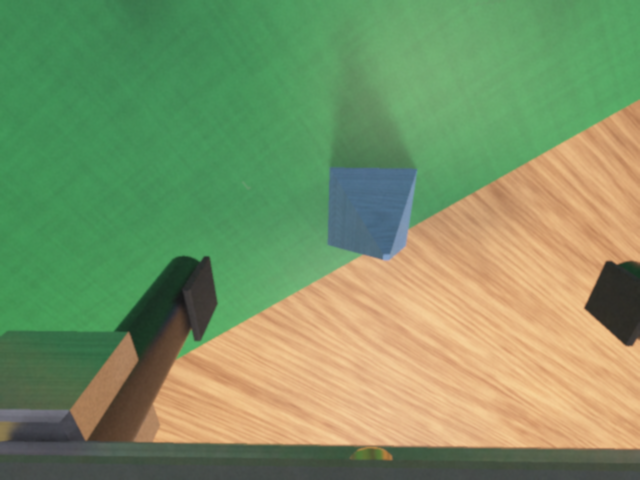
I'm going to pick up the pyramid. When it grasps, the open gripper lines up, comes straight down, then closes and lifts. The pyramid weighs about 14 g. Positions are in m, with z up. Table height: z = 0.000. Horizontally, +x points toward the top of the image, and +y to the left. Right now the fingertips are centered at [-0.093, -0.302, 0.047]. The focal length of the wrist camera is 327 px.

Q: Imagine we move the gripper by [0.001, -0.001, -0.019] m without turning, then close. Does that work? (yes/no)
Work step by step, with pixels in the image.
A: Open fingertips: [233, 244] and [553, 248]
Their height above the table: 0.028 m
Way in: clear.
The fingers overlap it by 0.011 m from their tips.
Width at the pads: 0.009 m
Once gripped, the pads press on it about 20° from head-on.
Weight: about 14 g
Center of mass: [373, 219], 0.000 m horizontally from the middle of where it's gripped
The pads can hold that.
Answer: yes
